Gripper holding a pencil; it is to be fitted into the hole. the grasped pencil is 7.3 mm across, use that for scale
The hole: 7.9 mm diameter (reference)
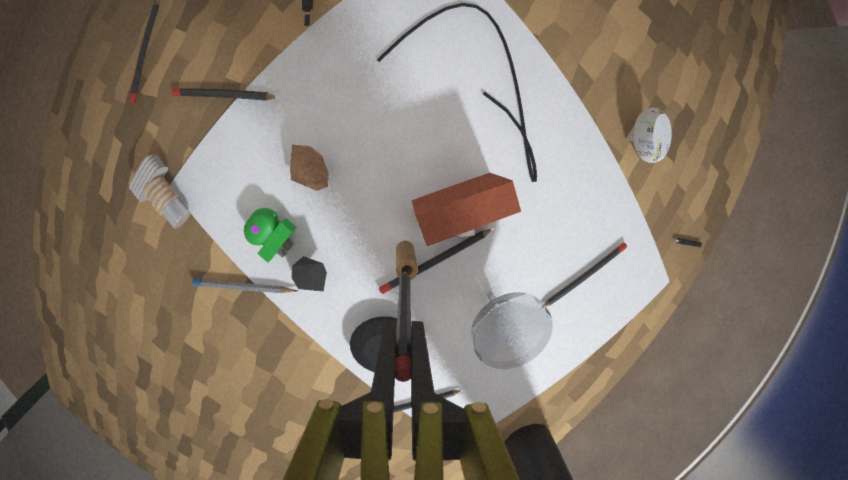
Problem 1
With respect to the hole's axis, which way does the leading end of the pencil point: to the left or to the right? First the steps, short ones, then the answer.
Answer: Leading end at [405, 271]
50 mm back along its center line: [404, 304]
If it were straight, that would be at [407, 304]
The difference has a component of 3.2 px to the left
At about 1.73 px/mm, that's 3.2 / 1.73 = 1.8 mm
Its rear end leans asin(1.8 / 50) = 2° that way, so its leading end points to the right
=> right
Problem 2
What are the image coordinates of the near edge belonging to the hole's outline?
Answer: [406, 265]
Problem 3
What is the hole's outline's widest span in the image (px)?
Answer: 11
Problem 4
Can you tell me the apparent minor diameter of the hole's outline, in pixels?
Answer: 10
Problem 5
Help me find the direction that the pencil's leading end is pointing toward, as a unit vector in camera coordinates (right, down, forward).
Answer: [-0.03, -0.29, 0.96]
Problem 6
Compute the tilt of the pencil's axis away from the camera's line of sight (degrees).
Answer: 22
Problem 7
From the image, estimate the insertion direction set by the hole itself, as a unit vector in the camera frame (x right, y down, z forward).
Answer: [-0.06, -0.29, 0.96]
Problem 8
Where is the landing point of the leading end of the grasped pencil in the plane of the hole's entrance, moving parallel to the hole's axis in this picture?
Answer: [404, 270]
